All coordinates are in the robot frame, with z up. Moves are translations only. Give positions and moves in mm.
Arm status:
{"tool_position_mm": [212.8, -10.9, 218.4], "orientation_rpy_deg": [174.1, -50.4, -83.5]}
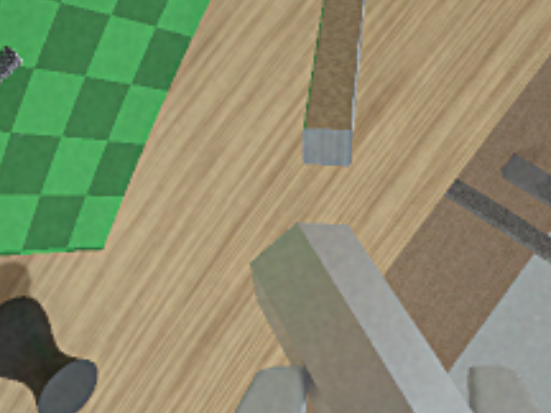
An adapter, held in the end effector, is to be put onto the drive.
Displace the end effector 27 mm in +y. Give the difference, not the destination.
[0.0, 27.0, 0.0]
